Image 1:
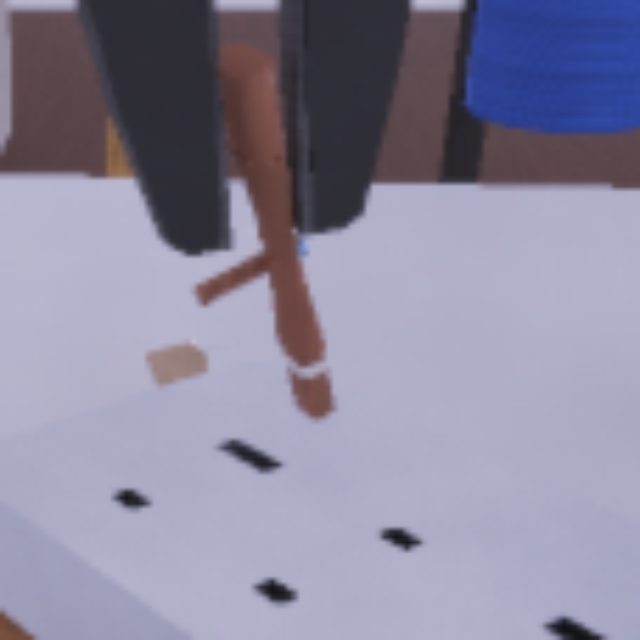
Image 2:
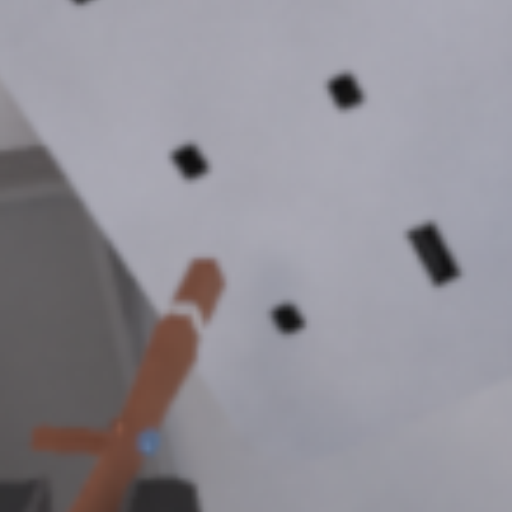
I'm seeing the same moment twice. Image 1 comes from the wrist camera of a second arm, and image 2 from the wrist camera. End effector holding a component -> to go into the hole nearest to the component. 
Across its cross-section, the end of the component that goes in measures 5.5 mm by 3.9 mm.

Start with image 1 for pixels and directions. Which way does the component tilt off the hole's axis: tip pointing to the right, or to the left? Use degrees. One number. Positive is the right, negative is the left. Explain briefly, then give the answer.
Tip at [315, 407]
50 mm back along its center line: [249, 107]
If it were straight, that would be at [350, 56]
The difference has a component of 93.6 px to the left
At about 8.29 px/mm, that's 93.6 / 8.29 = 11.3 mm
Its rear end leans asin(11.3 / 50) = 13° that way, so its tip points to the right
So: 13

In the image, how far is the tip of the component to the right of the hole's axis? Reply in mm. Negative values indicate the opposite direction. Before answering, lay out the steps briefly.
Tip at [315, 407], hole at [276, 592]
Gap along the axis ≈ 30.3 mm
Pushed straight in, it lands at [298, 584]
Its miss has a component of 21.2 px to the right
Scale that way ≈ 6.81 px/mm
Offset = 21.2 / 6.81 = 3.1 mm
So: 3.1

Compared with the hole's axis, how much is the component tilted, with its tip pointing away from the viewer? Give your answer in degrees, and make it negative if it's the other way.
17
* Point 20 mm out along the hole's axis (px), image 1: [286, 477]
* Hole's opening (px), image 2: [190, 162]
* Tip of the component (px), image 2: [208, 271]
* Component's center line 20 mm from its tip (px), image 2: [153, 391]
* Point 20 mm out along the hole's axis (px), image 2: [183, 237]
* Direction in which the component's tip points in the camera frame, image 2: [0.22, -0.52, 0.82]
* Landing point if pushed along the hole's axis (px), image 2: [215, 152]

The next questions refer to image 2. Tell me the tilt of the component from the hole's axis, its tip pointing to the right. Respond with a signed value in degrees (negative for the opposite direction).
17
